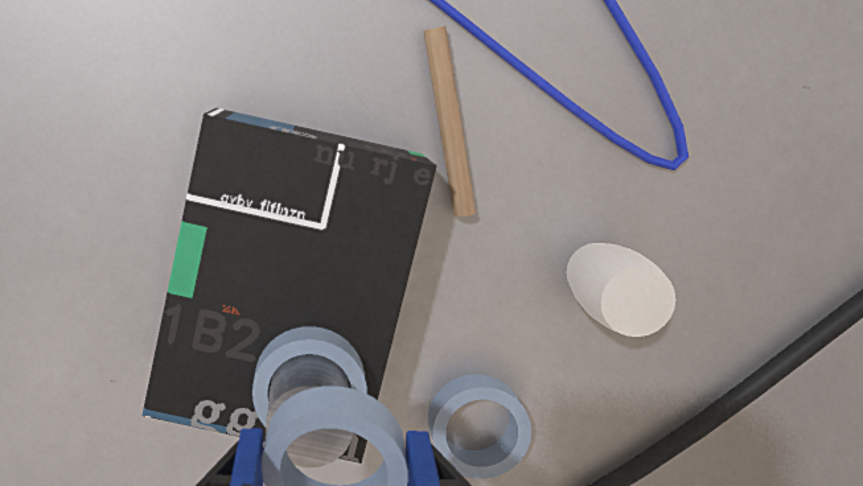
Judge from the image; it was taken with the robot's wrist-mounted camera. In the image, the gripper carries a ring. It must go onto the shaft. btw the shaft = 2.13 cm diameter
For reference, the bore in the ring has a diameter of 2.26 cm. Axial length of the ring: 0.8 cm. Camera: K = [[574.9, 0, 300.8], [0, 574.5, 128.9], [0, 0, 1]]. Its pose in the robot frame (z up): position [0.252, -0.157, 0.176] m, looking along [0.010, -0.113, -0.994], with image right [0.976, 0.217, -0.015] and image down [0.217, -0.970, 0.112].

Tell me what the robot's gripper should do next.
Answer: Swing the ring's back end 5 degrees to the right and 8 degrees nearer to the camera, pivoting on its leading end. Move the ring 5.8 mm to the left and 3.7 mm further from the camera. Then guide it straight on.
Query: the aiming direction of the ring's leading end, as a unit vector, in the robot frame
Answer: [0.05, 0.16, -0.99]
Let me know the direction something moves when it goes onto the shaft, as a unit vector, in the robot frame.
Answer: [0.00, 0.00, -1.00]
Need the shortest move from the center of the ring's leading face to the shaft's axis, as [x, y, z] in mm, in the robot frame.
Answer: [-4.7, -5.0, 0.0]
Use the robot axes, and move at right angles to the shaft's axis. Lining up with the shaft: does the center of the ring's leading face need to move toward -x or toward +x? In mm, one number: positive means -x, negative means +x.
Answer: 4.7
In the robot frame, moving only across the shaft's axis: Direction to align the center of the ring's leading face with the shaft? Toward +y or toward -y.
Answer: -y
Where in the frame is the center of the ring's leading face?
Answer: (335, 444)
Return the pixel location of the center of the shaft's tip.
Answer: (309, 427)
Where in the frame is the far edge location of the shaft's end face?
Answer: (311, 467)
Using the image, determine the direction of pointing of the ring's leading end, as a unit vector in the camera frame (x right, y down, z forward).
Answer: [0.10, -0.26, 0.96]
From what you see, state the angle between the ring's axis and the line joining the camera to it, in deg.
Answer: 44
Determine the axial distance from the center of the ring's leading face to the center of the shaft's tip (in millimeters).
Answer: 11.6
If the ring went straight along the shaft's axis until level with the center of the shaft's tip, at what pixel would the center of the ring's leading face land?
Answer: (333, 412)
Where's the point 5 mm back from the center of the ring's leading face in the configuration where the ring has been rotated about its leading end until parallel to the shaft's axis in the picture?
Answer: (336, 459)
